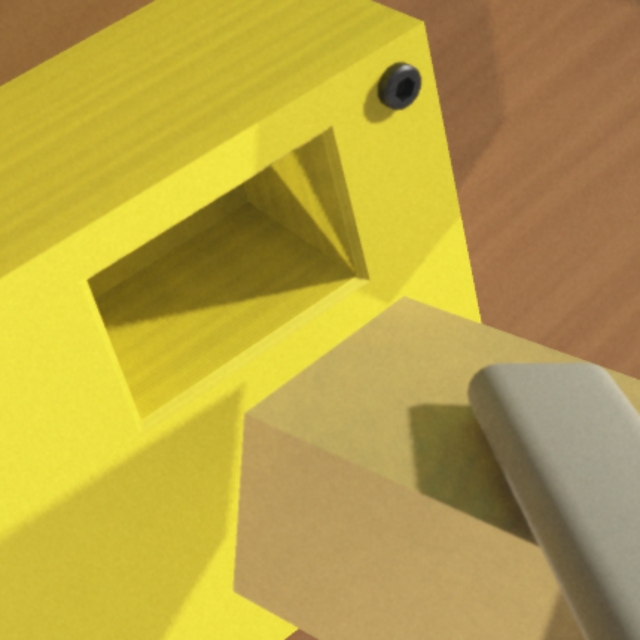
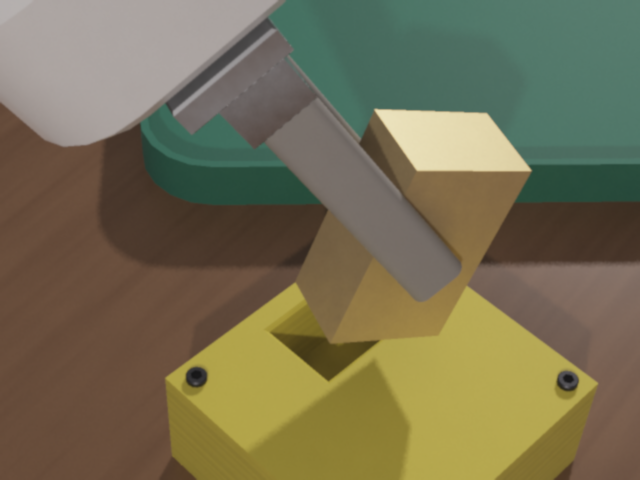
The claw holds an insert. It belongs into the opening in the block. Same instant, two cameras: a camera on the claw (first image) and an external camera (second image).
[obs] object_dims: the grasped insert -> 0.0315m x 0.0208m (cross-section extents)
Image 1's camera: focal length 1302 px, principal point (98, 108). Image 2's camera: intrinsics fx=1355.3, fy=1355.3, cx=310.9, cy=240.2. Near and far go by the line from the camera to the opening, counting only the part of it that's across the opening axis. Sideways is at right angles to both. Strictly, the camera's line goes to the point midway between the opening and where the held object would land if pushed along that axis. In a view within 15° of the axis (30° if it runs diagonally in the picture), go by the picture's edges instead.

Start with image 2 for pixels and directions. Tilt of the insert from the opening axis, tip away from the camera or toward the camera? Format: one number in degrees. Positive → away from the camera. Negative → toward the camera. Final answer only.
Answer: -11

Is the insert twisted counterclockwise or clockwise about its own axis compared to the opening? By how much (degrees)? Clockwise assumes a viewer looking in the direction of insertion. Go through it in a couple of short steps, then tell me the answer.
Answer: Across its tip, its midline runs from (312, 312) to (419, 305)
Matched to the opening, that would run from (325, 329) to (405, 290)
So it's rolled about 21° clockwise
So: clockwise, 21 deg

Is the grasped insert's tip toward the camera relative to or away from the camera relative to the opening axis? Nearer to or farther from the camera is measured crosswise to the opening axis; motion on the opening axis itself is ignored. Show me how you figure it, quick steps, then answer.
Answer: Image 2: tip at (367, 308), opening at (343, 319)
Image 1: tip at (322, 435), opening at (235, 281)
Let g be the gap along the axis, d the offset away from image 2's camera, and s the offset to the right in image 2
s ≈ 5.8 mm
In image 2 it looks 3.1 mm out along the axis: 0.62 g + 0.78 d - 0.01 s = 3.1
In image 1 it looks 17.1 mm out along the axis: 0.71 g - 0.17 d + 0.69 s = 17.1
Solving: g = 16.3 mm, d = -8.9 mm
So: toward

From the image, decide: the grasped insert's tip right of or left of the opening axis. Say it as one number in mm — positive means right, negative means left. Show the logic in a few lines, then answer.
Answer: Tip at (367, 308), opening at (343, 319)
Gap along the axis ≈ 16.3 mm
Pushed straight in, it lands at (363, 349)
Its miss has a component of 22.7 px right
Scale that way ≈ 3.92 px/mm
Offset = 22.7 / 3.92 = 5.8 mm
So: 5.8

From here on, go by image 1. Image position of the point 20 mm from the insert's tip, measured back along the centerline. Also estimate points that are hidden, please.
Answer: (501, 515)

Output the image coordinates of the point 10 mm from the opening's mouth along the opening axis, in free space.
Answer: (289, 322)

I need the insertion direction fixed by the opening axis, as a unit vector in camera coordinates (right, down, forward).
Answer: [-0.48, -0.33, 0.81]

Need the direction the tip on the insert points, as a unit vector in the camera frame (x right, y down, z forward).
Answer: [-0.76, -0.23, 0.61]

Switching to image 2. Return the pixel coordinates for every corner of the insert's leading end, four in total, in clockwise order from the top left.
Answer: (295, 281), (401, 277), (438, 335), (330, 343)

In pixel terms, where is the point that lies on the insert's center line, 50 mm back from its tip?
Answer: (448, 149)

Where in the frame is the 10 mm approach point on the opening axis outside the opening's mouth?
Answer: (344, 295)

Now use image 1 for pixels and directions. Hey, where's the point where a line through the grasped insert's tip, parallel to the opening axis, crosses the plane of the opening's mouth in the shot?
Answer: (235, 360)

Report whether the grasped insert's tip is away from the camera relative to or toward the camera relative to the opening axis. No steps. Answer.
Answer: away
